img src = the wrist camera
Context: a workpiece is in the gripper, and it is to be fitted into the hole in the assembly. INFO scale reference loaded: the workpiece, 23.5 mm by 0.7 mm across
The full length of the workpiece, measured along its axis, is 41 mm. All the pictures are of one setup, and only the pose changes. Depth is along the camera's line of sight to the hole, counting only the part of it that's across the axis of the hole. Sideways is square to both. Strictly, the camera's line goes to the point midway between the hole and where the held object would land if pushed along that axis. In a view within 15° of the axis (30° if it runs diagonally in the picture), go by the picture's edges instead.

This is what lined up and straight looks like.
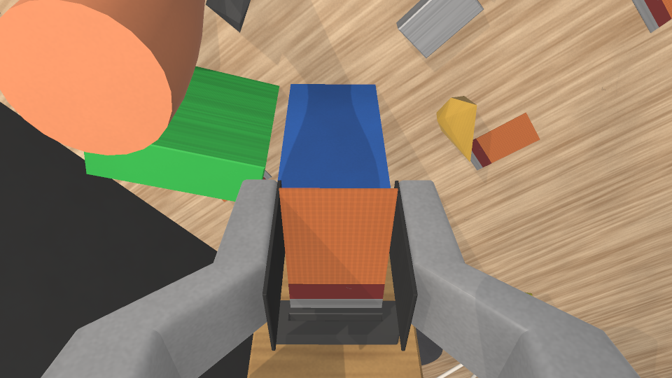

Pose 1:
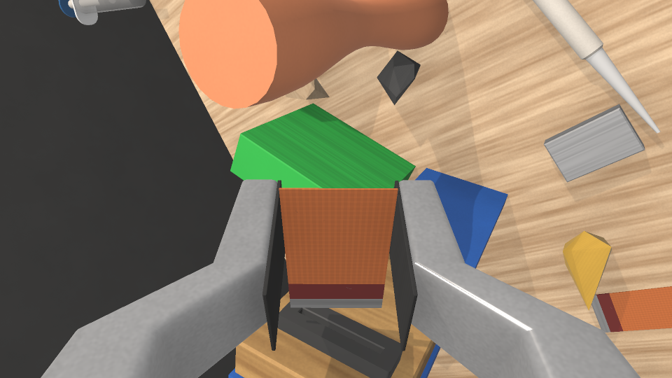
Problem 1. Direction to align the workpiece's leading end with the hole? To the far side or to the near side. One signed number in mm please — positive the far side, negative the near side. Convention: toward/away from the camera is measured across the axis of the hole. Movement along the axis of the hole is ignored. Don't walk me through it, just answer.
0
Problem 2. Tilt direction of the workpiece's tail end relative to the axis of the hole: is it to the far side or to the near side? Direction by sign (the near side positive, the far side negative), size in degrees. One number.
14
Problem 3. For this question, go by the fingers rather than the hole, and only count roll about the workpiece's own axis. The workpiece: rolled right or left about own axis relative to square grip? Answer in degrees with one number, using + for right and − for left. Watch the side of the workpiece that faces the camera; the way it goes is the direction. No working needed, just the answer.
0
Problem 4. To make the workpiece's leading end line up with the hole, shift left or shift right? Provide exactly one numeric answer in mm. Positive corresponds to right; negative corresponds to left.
2

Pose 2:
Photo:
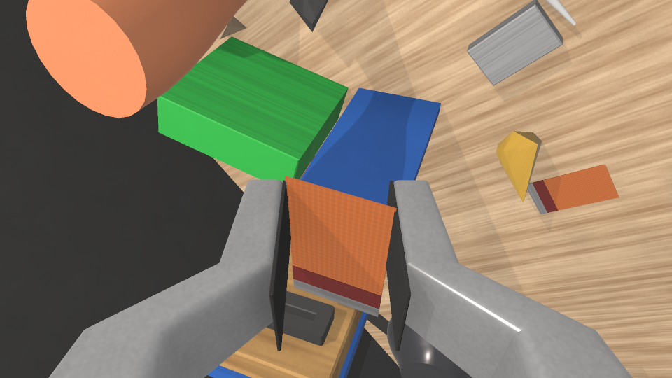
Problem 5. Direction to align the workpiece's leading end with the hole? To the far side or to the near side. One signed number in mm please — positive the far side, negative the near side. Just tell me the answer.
8
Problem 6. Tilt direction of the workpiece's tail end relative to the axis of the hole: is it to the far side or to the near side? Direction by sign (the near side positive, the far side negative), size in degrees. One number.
4
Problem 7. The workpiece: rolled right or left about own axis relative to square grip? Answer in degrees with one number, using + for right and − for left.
-22
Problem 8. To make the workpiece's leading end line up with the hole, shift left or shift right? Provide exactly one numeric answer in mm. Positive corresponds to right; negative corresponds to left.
-17

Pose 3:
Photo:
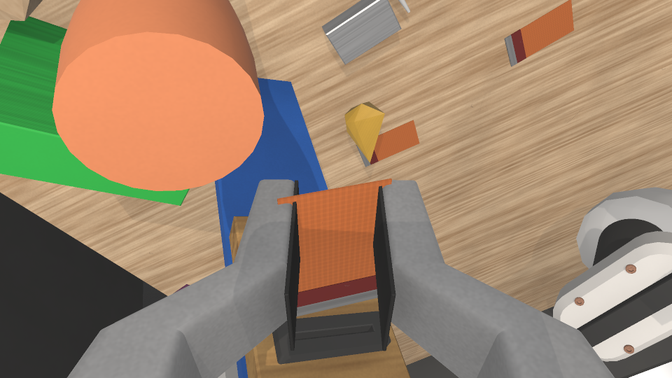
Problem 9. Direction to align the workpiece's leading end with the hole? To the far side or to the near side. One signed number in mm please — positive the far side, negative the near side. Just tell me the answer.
3
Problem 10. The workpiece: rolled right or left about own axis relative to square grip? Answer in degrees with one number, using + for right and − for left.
15
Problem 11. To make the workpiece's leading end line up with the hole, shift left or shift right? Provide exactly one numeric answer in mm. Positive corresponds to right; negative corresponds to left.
4

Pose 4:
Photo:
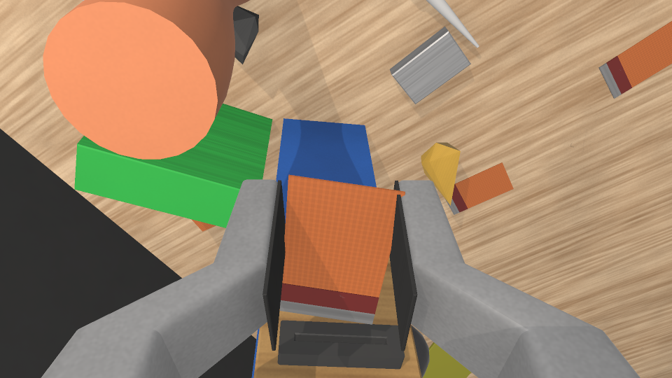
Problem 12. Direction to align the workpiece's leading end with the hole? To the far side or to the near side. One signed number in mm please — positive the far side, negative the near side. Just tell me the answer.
2
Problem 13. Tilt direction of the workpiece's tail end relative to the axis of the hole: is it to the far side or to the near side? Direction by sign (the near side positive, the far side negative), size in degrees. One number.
-1
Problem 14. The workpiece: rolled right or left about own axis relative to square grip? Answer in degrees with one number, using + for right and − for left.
-6
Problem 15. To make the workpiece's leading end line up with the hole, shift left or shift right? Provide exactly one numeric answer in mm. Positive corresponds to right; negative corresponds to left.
5

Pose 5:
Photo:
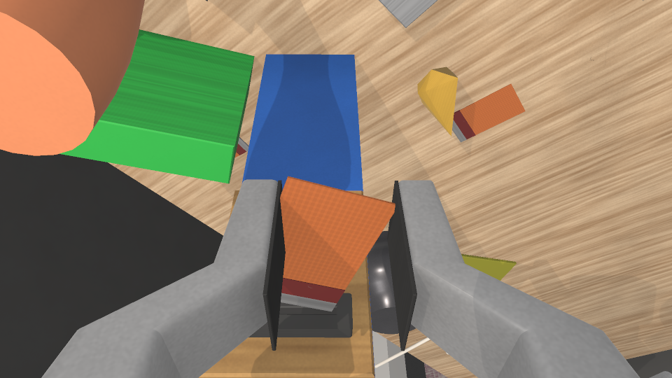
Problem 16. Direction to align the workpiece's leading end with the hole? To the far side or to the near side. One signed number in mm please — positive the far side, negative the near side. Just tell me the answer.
0
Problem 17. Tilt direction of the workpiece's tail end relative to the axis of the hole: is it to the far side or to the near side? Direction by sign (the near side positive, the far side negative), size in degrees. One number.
-1
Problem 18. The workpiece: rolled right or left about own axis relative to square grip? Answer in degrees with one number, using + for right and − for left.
1
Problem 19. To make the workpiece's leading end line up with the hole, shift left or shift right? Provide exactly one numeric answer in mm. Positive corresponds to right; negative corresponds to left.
0
